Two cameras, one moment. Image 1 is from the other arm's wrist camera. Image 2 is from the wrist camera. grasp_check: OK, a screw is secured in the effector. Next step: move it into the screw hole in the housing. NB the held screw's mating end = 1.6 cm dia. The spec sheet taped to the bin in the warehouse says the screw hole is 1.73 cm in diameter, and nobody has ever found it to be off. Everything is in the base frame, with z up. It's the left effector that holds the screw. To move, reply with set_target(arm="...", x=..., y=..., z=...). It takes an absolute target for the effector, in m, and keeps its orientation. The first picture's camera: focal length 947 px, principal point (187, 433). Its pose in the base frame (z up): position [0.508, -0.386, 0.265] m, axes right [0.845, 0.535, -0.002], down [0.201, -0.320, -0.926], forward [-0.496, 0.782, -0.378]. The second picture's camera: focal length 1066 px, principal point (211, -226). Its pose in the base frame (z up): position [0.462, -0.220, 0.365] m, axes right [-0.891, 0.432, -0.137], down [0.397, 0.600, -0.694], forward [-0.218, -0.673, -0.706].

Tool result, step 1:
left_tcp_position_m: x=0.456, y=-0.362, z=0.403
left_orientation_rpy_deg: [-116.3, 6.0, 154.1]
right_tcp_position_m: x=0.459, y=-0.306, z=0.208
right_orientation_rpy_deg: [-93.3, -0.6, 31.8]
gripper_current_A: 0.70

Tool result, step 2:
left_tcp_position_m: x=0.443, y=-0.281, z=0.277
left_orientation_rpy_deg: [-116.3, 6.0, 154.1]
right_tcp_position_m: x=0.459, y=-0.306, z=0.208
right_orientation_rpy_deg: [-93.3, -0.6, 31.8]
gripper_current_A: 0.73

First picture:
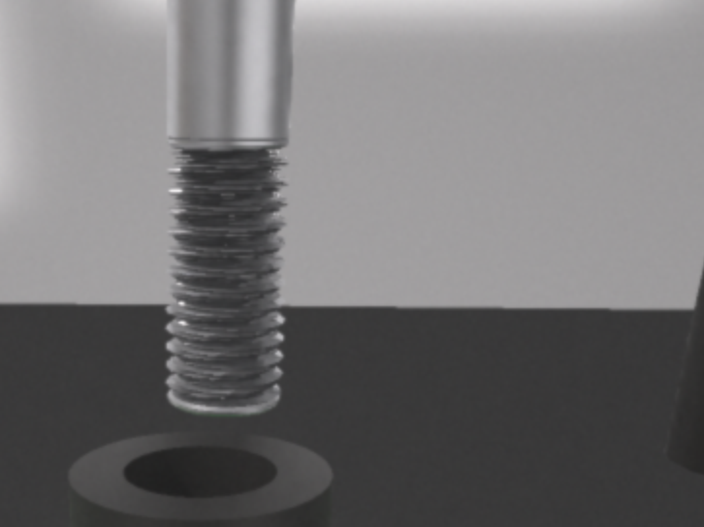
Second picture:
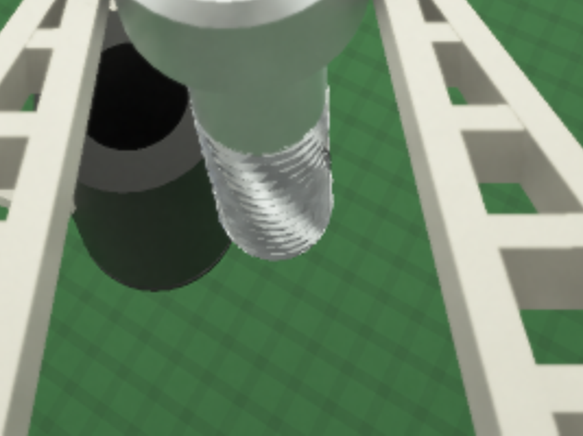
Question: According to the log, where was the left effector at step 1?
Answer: x=0.456, y=-0.362, z=0.403
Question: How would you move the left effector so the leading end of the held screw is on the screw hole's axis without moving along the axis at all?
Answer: set_target(arm="left", x=0.454, y=-0.305, z=0.279)
